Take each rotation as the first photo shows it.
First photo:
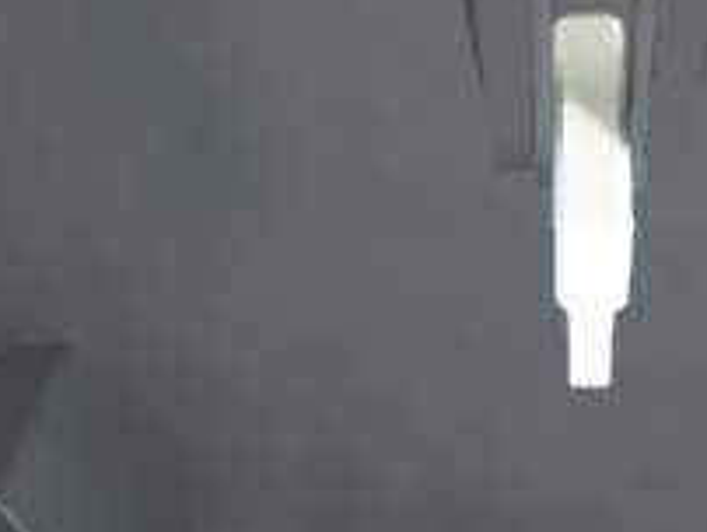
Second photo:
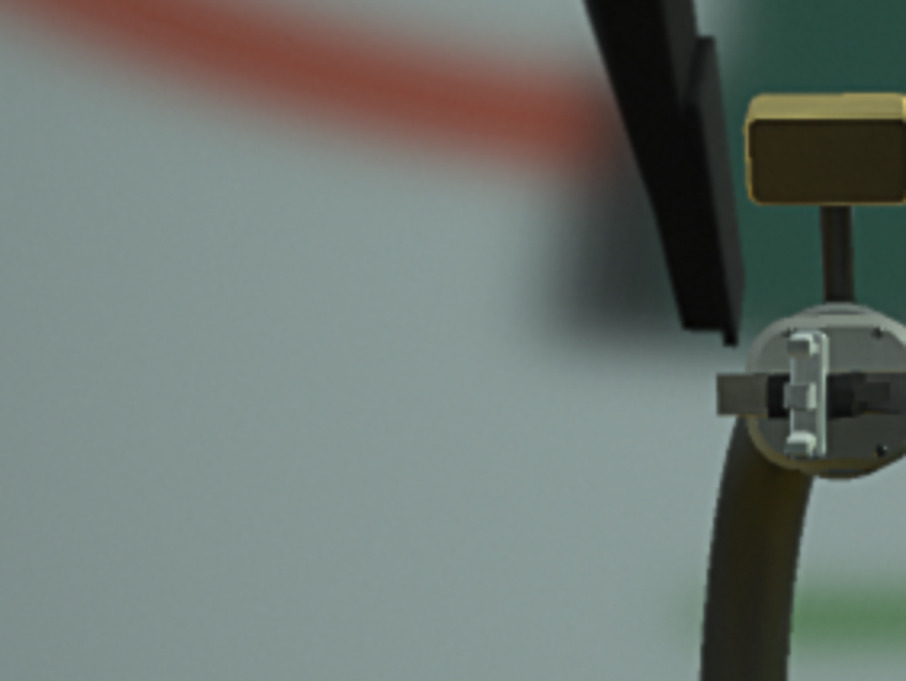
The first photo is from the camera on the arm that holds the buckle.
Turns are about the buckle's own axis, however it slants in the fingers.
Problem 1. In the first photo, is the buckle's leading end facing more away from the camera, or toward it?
Away
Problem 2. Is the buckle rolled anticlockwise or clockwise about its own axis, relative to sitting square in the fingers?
Anticlockwise
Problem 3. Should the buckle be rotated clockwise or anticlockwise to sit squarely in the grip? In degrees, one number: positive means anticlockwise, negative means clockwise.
-2.1
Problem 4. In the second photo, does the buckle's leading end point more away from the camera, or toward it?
Toward
